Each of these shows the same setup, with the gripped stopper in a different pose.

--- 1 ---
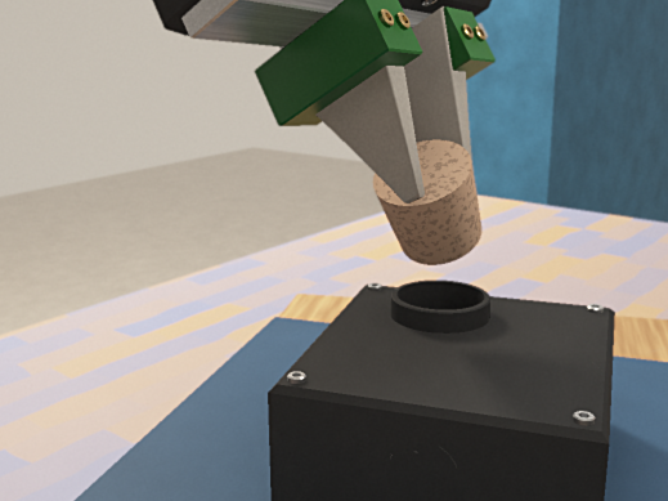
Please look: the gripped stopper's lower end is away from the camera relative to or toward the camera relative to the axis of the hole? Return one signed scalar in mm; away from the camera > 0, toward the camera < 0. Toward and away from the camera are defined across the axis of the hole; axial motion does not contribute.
-3
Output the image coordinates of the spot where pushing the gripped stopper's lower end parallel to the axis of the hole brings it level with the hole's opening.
(439, 298)
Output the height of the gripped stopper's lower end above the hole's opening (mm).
19 mm

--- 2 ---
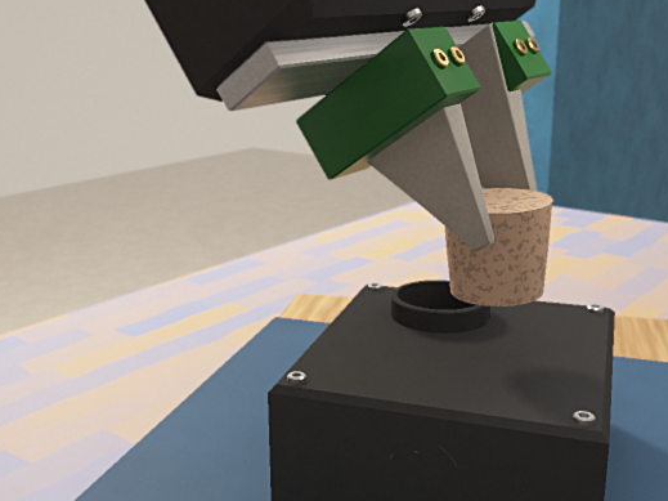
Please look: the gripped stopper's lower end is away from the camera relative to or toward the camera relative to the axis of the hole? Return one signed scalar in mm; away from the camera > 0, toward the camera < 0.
-26
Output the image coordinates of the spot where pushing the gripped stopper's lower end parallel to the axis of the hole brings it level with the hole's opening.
(494, 330)
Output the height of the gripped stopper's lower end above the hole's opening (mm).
11 mm

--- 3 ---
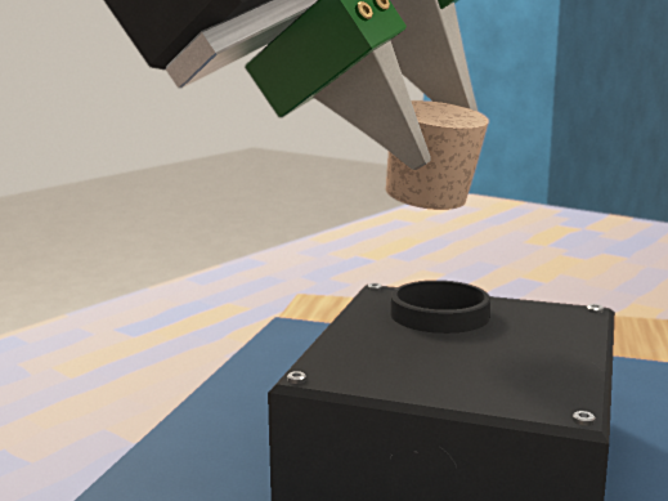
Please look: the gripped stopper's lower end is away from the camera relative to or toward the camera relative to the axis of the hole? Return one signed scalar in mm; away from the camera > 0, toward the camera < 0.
+2
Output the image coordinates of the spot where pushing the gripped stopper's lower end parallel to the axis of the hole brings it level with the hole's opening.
(423, 291)
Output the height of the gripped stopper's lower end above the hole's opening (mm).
29 mm

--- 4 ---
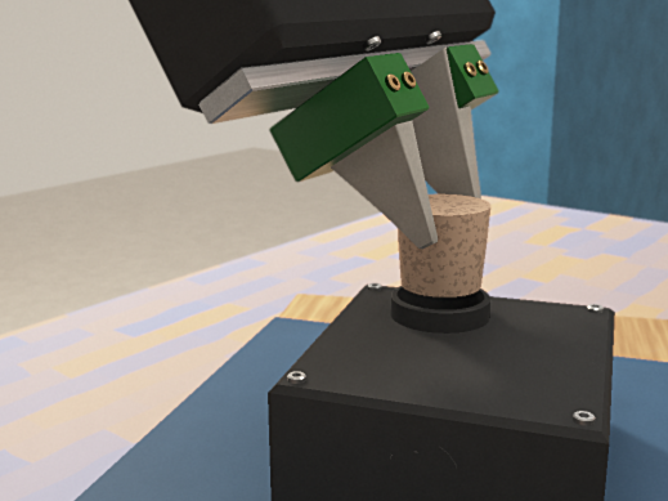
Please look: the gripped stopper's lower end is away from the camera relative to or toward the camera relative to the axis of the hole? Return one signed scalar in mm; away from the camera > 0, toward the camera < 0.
0
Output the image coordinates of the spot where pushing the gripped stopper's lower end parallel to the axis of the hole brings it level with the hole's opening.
(440, 294)
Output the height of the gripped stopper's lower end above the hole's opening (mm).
3 mm

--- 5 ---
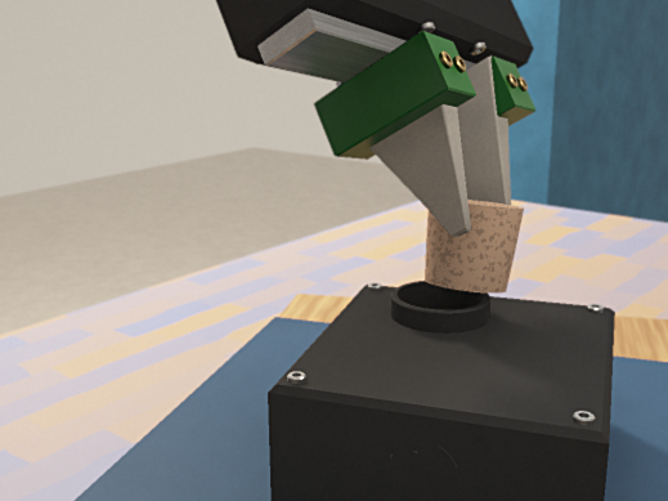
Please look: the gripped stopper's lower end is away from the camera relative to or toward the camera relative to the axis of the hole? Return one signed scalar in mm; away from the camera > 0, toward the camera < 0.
-3
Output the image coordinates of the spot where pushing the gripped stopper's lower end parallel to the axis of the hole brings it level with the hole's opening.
(464, 299)
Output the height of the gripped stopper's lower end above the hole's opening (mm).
4 mm

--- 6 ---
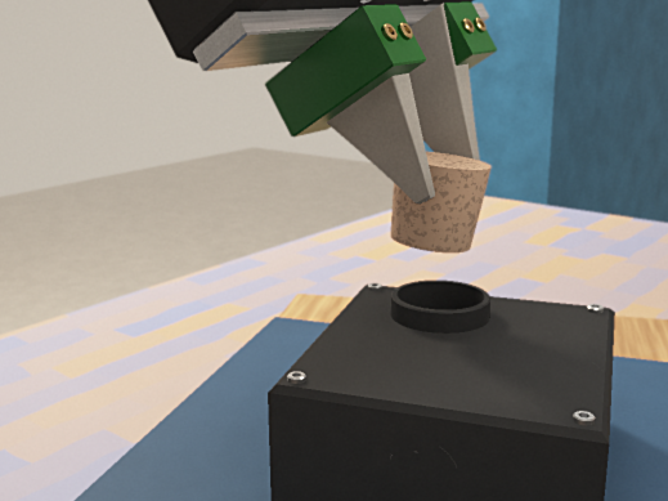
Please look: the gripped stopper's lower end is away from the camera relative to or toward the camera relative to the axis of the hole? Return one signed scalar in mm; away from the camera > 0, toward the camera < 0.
0
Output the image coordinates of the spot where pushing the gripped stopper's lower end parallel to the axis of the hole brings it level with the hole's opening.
(428, 294)
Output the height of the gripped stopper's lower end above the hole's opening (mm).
16 mm

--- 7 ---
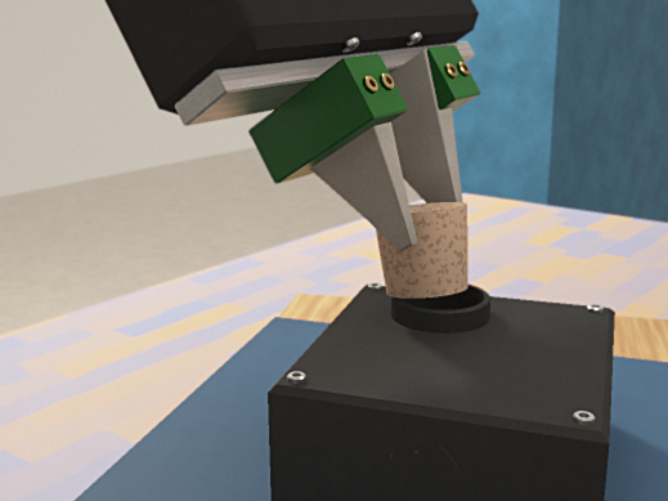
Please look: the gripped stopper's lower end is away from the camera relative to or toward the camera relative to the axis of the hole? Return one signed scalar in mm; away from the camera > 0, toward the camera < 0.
-4
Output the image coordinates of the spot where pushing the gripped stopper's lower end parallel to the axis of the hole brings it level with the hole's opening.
(426, 299)
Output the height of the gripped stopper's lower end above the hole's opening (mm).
3 mm
